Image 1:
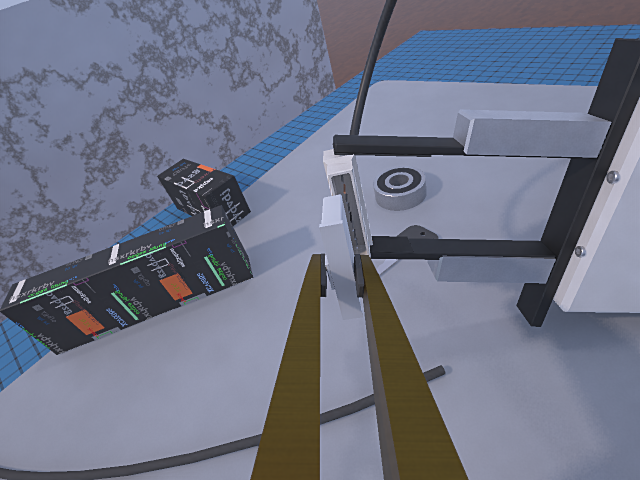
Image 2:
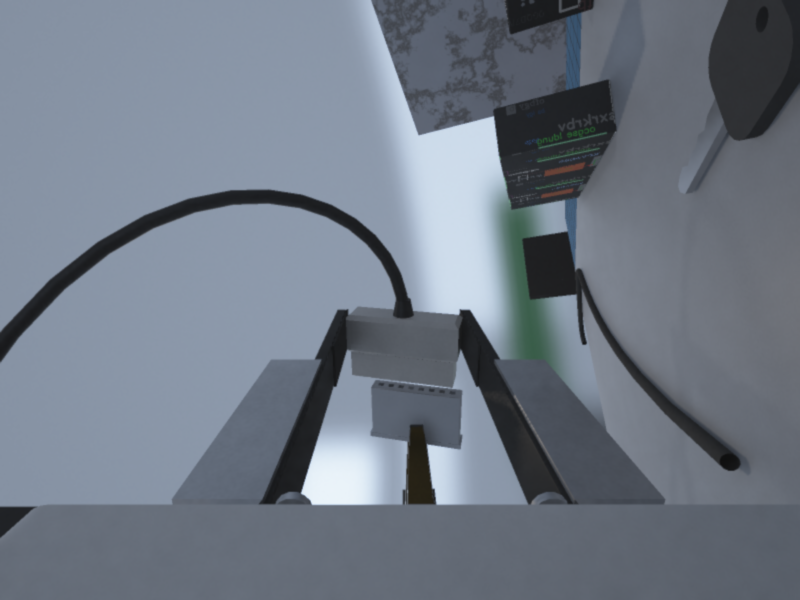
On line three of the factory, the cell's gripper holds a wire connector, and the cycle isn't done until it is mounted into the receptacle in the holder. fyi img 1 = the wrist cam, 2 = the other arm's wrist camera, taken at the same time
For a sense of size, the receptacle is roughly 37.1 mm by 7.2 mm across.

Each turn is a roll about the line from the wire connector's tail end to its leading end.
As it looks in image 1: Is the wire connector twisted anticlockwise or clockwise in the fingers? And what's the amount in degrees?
Anticlockwise, 14°
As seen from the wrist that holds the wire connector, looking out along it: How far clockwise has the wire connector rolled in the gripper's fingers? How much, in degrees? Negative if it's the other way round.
-14
